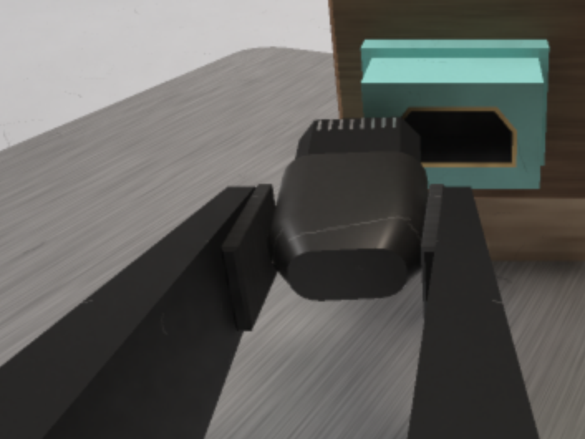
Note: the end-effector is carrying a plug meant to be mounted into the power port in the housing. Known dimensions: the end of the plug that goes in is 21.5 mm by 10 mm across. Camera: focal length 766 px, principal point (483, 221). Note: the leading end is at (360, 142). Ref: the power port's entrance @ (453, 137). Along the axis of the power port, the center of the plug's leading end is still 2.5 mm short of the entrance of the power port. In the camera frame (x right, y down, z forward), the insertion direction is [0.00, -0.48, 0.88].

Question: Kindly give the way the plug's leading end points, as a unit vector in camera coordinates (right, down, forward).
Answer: [-0.08, -0.60, 0.80]

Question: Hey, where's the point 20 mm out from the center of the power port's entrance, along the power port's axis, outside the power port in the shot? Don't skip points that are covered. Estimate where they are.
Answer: (449, 185)

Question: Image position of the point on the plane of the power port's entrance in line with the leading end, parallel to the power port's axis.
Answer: (362, 136)

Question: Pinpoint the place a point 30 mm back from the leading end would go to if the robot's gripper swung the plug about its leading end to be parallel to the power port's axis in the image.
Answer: (331, 221)

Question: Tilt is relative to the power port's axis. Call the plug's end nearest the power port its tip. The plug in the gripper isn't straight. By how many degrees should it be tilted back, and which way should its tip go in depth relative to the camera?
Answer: 7°, tip away from the camera

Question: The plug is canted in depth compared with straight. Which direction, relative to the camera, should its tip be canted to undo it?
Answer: Away from the camera

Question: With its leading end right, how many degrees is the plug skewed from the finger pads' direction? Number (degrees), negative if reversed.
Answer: -5

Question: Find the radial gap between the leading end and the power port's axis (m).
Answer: 0.017 m
